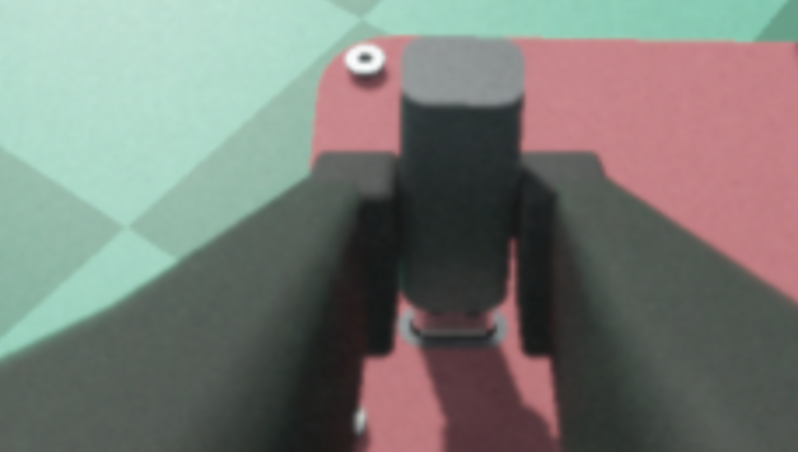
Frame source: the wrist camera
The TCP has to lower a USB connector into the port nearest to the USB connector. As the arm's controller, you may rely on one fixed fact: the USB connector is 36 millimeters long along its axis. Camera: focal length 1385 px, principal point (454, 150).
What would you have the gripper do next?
It's lined up and straight, so guide it straight in.
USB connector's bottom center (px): (453, 321)
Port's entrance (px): (453, 326)
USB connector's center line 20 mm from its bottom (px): (458, 194)
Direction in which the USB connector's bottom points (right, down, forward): [-0.02, 0.66, 0.75]
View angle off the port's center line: 34.3°
